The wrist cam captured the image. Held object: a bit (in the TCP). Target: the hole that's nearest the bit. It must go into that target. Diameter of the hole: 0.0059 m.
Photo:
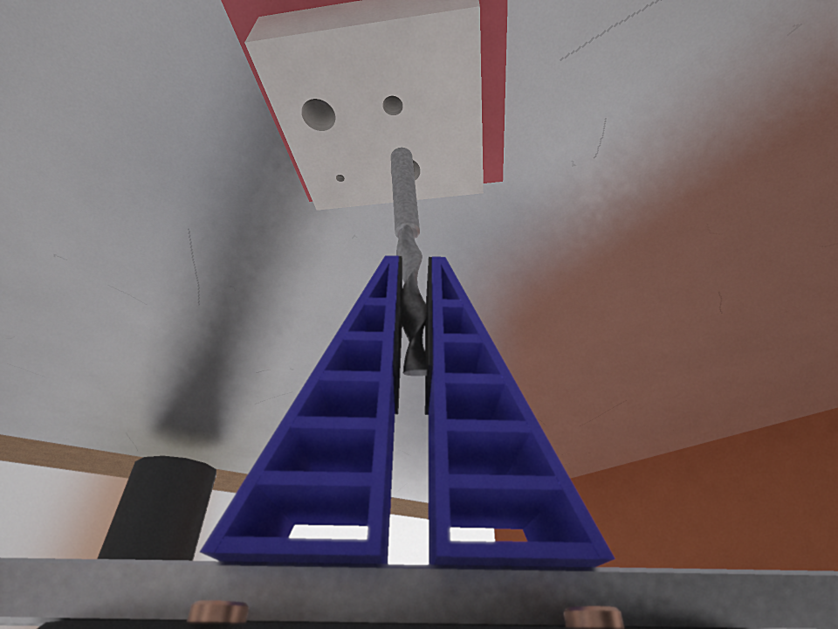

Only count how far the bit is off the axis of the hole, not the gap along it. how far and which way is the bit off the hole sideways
3 mm right
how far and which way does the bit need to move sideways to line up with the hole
3 mm left
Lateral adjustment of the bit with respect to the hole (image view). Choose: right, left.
Left
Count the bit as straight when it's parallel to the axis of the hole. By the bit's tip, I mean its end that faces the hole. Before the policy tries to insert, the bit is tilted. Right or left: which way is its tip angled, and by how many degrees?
Left, 5 degrees
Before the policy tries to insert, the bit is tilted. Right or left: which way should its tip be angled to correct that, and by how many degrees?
Right, 5 degrees
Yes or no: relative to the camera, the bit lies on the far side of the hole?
No
